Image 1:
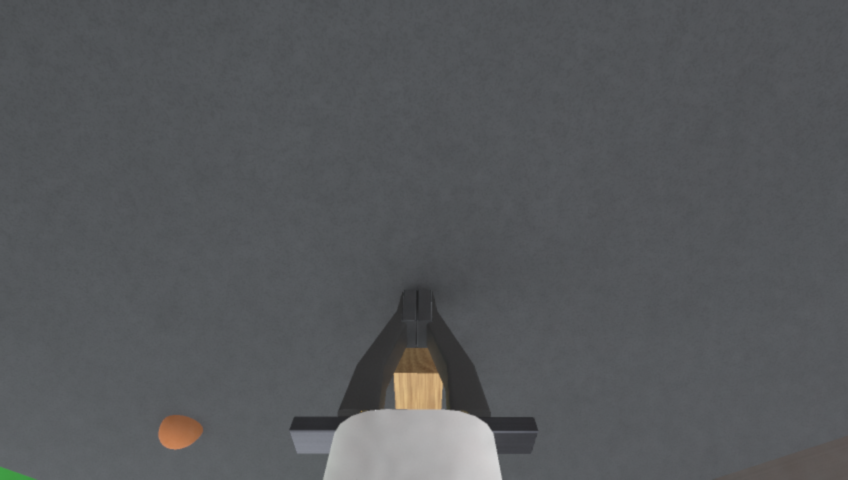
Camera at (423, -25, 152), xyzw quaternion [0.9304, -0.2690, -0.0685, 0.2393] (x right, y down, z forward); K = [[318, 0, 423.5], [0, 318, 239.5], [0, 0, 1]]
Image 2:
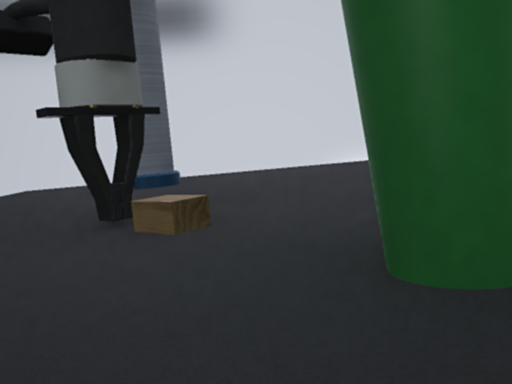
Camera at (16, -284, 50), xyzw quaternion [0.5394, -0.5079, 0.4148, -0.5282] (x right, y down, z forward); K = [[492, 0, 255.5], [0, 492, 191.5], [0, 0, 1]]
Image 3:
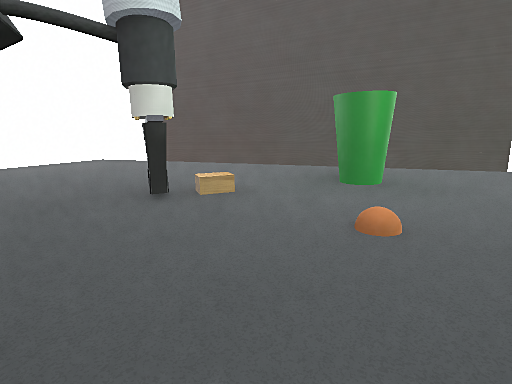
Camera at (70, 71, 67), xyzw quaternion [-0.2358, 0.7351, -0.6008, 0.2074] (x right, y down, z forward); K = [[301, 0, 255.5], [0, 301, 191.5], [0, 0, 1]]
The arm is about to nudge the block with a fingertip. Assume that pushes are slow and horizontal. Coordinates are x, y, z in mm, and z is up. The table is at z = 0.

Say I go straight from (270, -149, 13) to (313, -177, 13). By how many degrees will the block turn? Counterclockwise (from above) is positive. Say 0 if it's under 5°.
0
